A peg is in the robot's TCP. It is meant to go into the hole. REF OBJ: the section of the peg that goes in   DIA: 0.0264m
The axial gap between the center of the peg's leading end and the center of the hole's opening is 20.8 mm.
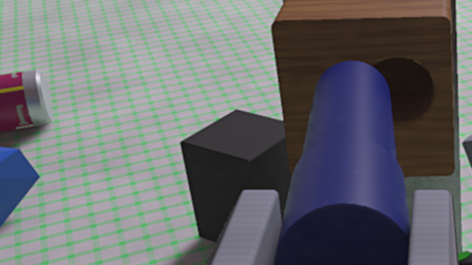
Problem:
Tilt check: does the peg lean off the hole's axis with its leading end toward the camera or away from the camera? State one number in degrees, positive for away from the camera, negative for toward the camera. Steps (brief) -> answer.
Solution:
Leading end at (352, 97)
50 mm back along its center line: (350, 147)
If it were straight, that would be at (334, 169)
The difference has a component of 23.7 px toward the camera
At about 2.94 px/mm, that's 23.7 / 2.94 = 8.1 mm
Its rear end leans asin(8.1 / 50) = 9° that way, so its leading end points away from the camera
Answer: 9
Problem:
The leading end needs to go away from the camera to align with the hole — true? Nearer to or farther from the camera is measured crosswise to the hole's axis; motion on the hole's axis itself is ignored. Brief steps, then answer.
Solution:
Leading end at (352, 97), hole at (398, 91)
Gap along the axis ≈ 20.8 mm
Pushed straight in, it lands at (358, 73)
Its miss has a component of 10.0 px toward the camera
Scale that way ≈ 2.43 px/mm
Offset = 10.0 / 2.43 = 4.1 mm
Answer: yes
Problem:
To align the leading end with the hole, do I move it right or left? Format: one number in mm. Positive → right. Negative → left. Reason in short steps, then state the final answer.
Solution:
Leading end at (352, 97), hole at (398, 91)
Gap along the axis ≈ 20.8 mm
Pushed straight in, it lands at (358, 73)
Its miss has a component of 42.8 px left
Scale that way ≈ 2.69 px/mm
Offset = 42.8 / 2.69 = 15.9 mm
Answer: 15.9
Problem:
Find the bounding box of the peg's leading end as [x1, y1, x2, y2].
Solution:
[314, 61, 389, 133]
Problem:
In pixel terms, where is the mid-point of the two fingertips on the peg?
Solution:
(348, 237)
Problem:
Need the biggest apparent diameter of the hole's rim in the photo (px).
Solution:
72 px
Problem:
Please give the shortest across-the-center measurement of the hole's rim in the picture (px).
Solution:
65 px
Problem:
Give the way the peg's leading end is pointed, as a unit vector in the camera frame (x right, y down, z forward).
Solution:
[-0.10, -0.33, 0.94]
